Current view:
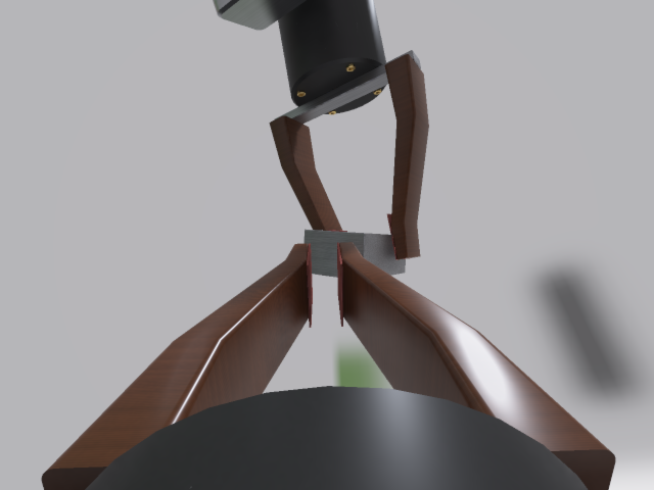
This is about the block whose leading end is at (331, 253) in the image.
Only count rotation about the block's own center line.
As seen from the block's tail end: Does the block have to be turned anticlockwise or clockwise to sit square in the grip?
clockwise
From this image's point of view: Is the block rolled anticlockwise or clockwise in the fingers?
clockwise
